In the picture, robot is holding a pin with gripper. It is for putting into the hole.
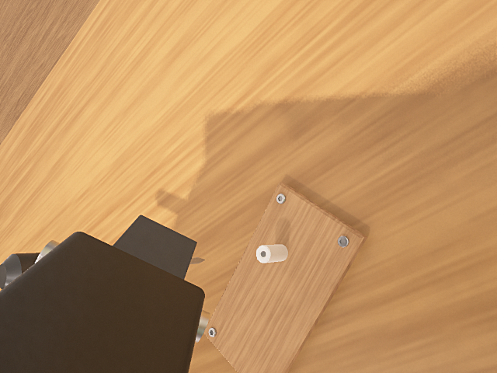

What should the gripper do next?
It's lined up and straight, so guide it straight in.
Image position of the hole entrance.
(262, 254)
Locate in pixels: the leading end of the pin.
(204, 259)
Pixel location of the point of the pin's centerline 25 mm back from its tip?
(141, 264)
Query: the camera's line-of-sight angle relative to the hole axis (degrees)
36
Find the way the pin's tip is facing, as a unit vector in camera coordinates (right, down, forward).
[0.61, 0.09, 0.78]
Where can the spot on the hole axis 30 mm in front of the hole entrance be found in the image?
(210, 258)
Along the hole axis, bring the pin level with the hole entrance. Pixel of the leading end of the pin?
(262, 255)
